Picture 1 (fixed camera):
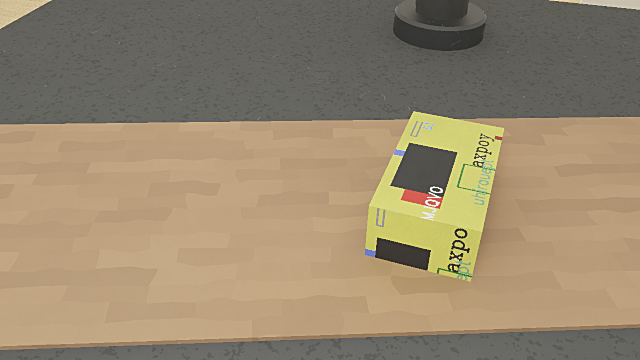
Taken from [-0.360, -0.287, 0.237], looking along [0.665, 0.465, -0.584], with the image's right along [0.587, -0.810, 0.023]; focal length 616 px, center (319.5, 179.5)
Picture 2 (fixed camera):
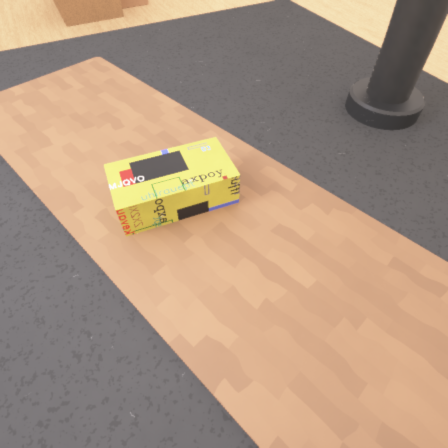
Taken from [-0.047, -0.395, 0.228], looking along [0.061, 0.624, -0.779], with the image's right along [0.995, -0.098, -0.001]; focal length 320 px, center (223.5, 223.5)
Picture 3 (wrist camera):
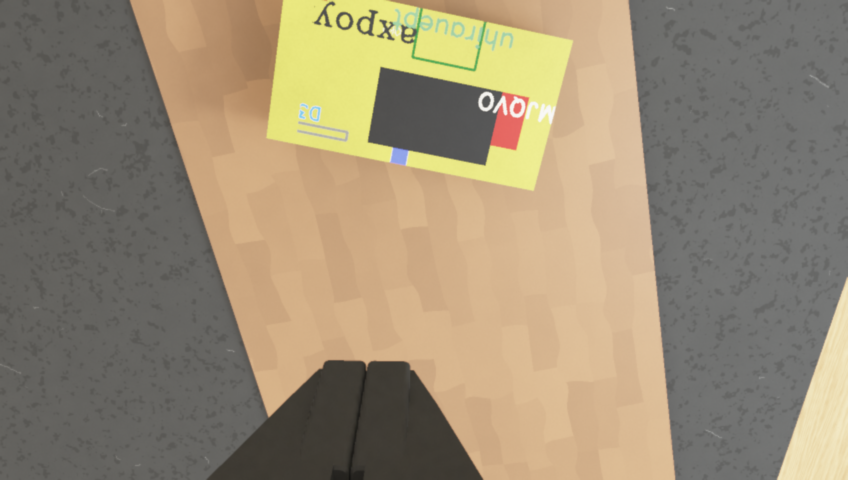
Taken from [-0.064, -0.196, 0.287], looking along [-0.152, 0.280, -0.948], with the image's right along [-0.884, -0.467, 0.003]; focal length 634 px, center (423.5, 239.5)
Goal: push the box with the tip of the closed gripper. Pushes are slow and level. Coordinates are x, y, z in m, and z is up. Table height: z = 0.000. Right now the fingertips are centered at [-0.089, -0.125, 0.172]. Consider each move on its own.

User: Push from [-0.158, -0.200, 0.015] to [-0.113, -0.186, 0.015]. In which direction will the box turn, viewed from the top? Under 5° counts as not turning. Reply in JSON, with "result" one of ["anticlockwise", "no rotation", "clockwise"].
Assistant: {"result": "no rotation"}

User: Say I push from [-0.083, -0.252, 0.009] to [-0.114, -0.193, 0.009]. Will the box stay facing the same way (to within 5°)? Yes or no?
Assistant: No

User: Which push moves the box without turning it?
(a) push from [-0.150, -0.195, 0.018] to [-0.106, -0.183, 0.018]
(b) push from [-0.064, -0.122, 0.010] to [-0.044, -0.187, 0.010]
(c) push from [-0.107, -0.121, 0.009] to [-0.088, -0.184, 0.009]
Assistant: (a)

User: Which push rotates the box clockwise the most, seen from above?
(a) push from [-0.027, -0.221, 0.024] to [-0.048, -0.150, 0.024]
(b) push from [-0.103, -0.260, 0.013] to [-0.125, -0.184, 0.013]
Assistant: (b)
